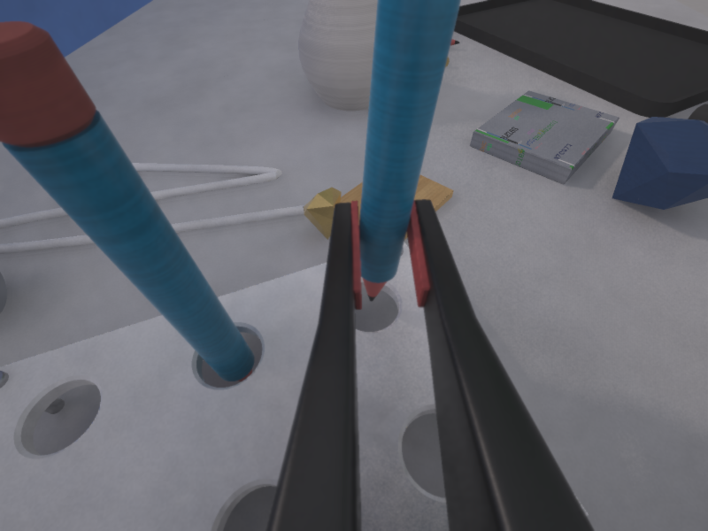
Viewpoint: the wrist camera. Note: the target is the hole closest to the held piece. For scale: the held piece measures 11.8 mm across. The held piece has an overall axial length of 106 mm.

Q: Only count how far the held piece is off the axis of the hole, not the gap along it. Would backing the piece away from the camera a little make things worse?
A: No

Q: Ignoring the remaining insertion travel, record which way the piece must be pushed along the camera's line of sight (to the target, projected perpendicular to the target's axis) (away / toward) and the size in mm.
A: Away, 0.7 mm

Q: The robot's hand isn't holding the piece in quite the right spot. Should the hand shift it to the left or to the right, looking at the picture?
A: It should shift it to the left.

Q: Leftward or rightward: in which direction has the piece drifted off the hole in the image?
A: Rightward

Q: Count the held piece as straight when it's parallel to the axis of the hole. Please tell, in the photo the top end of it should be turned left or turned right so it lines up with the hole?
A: left

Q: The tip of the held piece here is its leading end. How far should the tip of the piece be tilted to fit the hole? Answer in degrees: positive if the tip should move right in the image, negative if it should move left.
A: +5°
